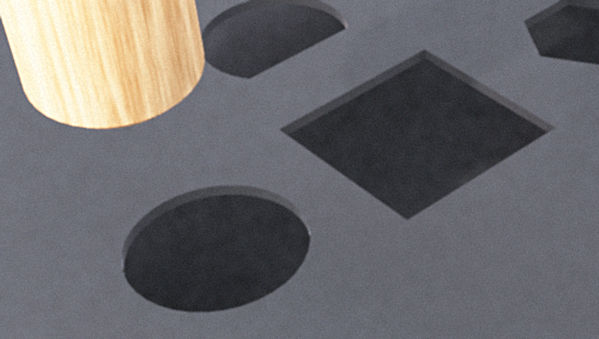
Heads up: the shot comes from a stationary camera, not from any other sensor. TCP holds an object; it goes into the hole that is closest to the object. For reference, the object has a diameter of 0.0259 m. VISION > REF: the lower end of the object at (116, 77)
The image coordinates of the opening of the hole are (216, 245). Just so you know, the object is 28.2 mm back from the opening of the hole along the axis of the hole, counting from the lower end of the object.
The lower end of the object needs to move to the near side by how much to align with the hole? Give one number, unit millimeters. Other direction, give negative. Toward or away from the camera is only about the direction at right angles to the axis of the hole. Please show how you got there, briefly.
Tip at (116, 77), hole at (216, 245)
Gap along the axis ≈ 28.2 mm
Pushed straight in, it lands at (153, 223)
Its miss has a component of 35.6 px to the far side
Scale that way ≈ 4.09 px/mm
Offset = 35.6 / 4.09 = 8.7 mm
Answer: 8.7
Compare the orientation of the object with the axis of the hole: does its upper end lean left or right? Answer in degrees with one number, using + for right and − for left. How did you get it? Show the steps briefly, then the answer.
Tip at (116, 77)
10 mm back along its center line: (103, 23)
If it were straight, that would be at (102, 19)
The difference has a component of 0.8 px right
At about 7.27 px/mm, that's 0.8 / 7.27 = 0.1 mm
Its upper end leans asin(0.1 / 10) = 1° that way, so its tip points left
Answer: 1
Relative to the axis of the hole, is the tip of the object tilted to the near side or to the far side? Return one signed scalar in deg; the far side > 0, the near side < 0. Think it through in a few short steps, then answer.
If it were straight, the object would be seen about 56° from end-on
It's seen about 51° from end-on
Its upper end leans 56 - 51 = 5° to the near side, so its tip points to the far side
Answer: 5
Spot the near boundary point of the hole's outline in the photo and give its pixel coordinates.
(232, 308)
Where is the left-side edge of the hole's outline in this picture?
(121, 266)
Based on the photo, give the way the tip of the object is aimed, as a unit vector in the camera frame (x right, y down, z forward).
[0.00, 0.67, 0.74]
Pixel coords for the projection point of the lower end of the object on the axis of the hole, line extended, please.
(184, 99)
